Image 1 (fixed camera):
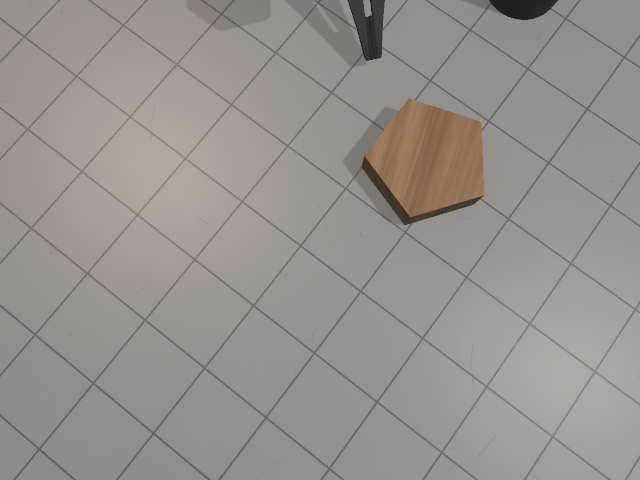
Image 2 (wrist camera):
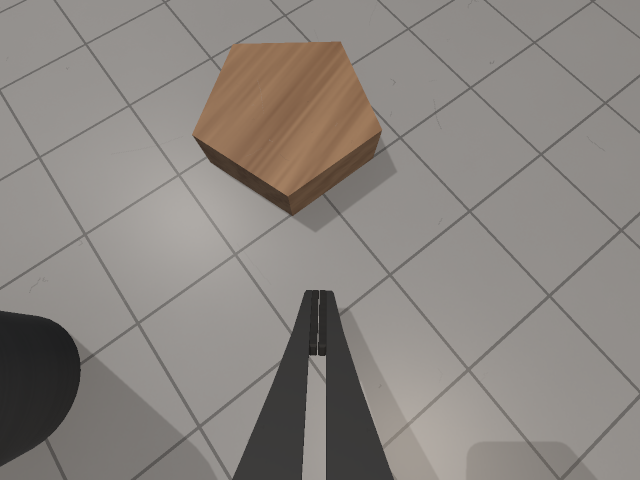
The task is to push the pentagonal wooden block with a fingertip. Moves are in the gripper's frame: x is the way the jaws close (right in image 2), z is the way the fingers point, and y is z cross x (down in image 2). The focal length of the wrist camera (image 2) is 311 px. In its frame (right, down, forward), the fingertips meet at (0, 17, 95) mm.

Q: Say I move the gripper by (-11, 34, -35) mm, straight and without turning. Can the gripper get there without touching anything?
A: Yes
